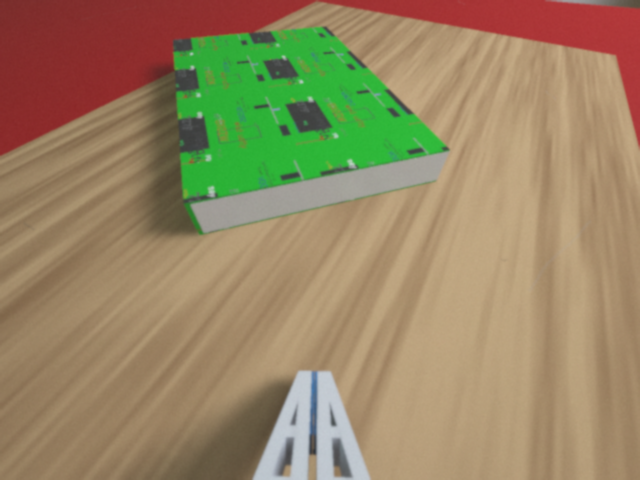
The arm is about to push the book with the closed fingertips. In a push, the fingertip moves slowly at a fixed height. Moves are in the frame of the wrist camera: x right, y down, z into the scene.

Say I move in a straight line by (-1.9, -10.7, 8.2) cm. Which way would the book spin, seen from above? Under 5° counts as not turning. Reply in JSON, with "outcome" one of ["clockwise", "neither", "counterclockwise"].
{"outcome": "neither"}

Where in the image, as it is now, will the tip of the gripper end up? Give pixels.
(285, 130)

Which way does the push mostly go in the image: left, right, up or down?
up
